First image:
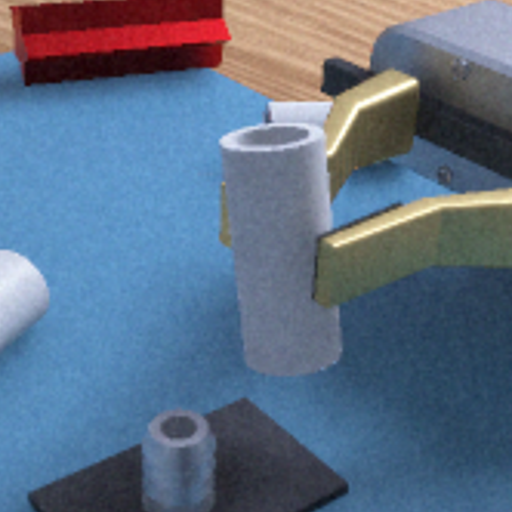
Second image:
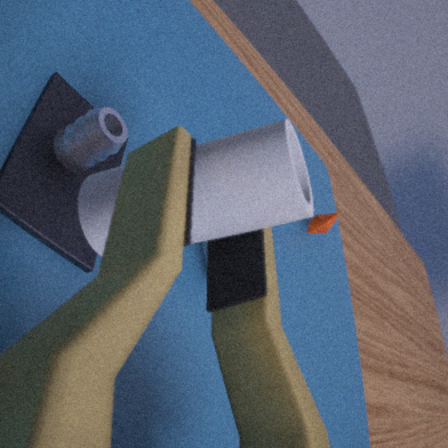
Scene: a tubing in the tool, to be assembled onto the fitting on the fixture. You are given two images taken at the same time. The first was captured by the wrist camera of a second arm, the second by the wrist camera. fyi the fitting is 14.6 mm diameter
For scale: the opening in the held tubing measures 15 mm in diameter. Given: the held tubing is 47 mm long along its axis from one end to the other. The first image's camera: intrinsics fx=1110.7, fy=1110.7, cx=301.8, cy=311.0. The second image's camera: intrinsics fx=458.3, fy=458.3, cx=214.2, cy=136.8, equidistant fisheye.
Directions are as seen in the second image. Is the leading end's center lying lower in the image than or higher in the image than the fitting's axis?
Lower

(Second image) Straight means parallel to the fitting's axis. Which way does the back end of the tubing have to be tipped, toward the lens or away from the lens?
Toward the lens

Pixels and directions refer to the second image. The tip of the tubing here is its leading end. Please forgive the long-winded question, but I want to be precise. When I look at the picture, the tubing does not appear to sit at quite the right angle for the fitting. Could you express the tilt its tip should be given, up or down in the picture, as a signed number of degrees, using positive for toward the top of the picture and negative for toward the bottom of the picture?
-11°

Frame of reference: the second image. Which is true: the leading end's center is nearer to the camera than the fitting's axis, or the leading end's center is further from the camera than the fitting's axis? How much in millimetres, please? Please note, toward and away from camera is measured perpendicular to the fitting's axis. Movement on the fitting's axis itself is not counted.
25.0 mm nearer

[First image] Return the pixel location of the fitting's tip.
[178, 427]

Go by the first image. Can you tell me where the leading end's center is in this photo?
[293, 355]

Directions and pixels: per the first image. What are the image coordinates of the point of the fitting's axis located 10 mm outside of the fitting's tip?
[179, 386]

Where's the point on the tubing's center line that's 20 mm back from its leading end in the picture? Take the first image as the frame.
[284, 266]

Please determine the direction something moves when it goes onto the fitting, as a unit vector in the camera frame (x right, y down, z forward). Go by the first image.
[-0.06, 0.83, 0.55]

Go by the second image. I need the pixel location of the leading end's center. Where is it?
[103, 216]

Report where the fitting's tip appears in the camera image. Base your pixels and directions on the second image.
[113, 125]

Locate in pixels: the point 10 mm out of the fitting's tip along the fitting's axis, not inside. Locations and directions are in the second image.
[139, 109]

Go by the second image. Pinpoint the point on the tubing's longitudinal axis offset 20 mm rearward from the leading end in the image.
[179, 198]

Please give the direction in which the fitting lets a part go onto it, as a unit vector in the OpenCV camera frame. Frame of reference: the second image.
[-0.81, 0.41, 0.42]

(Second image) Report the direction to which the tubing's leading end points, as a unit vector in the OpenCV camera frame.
[-0.92, 0.26, 0.29]

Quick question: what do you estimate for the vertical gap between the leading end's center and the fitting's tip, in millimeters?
2.4

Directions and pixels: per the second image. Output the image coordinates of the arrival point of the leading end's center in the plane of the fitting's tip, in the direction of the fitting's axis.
[96, 219]

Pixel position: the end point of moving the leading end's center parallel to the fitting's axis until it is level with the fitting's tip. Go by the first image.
[292, 364]

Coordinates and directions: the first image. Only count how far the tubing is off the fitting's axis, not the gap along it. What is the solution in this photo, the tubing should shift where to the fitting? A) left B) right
A

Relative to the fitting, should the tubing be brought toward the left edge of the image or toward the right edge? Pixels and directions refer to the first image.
It should be brought toward the left edge.
